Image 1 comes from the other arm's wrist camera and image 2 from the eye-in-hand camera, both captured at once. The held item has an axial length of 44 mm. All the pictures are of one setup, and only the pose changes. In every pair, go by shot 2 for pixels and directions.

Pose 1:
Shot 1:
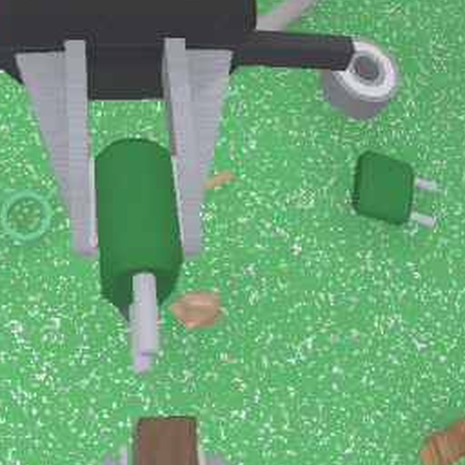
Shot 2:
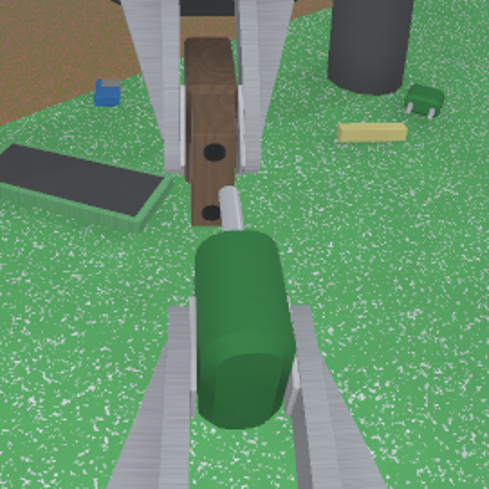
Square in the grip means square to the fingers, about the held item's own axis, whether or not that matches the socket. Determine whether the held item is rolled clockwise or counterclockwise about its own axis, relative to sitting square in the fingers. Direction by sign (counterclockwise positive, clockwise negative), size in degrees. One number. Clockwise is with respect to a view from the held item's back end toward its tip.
0
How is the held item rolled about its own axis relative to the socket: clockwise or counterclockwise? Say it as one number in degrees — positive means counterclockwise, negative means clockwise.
0
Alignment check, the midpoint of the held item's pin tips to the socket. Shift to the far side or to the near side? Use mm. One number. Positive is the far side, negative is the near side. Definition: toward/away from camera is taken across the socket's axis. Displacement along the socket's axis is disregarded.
-1.2
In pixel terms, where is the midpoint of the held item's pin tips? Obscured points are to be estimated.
(226, 223)
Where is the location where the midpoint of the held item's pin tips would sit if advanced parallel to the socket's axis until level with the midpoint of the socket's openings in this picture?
(223, 187)
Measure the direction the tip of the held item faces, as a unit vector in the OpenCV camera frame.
[0.02, -0.63, 0.77]

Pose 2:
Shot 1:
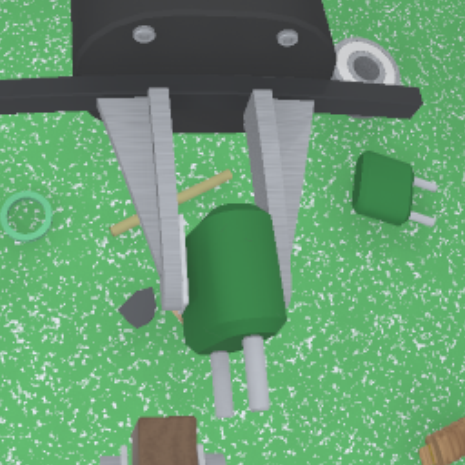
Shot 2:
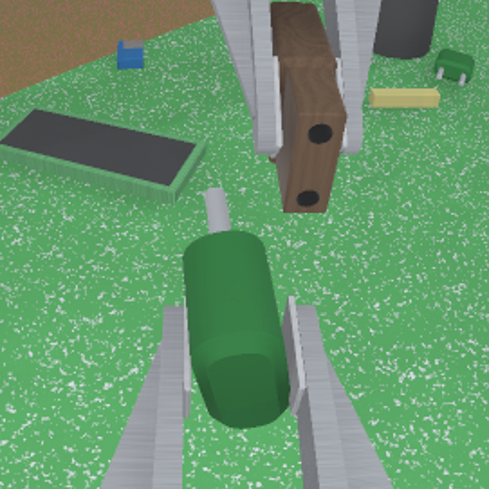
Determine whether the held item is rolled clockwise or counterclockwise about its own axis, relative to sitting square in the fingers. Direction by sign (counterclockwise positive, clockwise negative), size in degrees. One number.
12
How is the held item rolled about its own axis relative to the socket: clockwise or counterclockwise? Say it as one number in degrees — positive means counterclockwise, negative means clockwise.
12
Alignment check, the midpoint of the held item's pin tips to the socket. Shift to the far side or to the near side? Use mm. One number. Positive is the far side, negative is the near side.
-10.1
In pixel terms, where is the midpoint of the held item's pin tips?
(221, 223)
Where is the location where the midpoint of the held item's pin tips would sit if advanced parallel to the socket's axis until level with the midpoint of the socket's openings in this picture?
(221, 212)
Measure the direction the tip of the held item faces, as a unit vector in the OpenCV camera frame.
[-0.01, -0.63, 0.78]

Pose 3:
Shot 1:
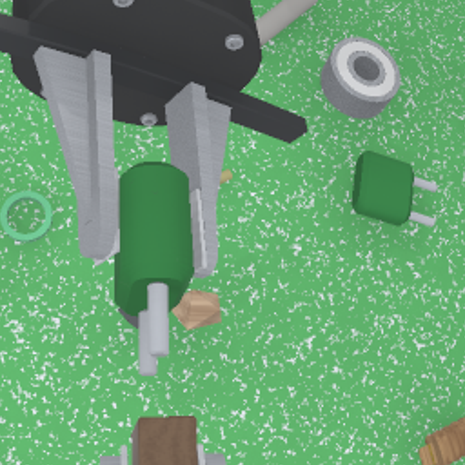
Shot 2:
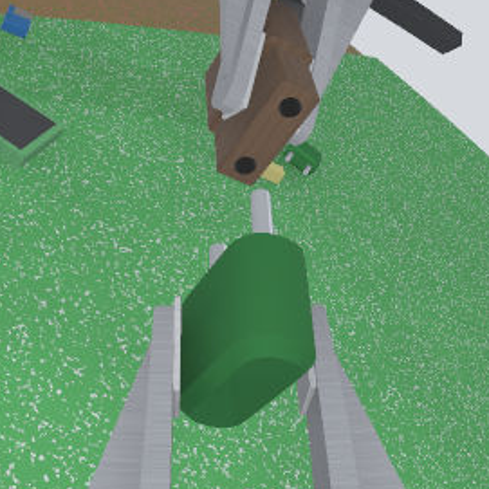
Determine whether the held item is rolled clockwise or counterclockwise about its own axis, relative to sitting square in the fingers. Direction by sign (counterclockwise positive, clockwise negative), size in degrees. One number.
-26
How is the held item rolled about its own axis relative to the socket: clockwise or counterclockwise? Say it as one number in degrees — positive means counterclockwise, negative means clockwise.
3
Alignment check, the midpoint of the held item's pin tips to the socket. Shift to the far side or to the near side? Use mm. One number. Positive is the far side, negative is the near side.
-11.3
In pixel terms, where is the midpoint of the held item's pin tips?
(238, 222)
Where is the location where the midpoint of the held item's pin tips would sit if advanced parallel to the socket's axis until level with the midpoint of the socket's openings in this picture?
(234, 179)
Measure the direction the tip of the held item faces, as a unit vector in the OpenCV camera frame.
[0.09, -0.64, 0.76]

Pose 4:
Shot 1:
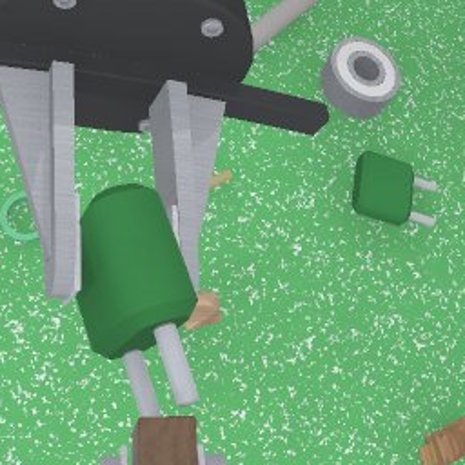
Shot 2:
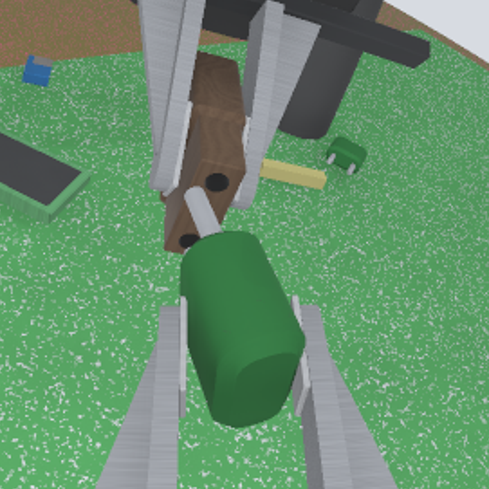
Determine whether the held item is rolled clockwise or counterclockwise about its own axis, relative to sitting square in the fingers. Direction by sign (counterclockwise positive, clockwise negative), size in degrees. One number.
0
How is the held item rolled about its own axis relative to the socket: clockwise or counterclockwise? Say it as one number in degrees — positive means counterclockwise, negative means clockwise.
17
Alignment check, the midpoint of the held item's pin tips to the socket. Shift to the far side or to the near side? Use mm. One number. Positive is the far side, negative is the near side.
-0.6
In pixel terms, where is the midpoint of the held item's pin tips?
(192, 223)
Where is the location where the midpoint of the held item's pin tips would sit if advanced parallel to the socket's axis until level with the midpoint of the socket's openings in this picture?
(192, 215)
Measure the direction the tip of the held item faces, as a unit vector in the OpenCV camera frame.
[-0.23, -0.64, 0.73]
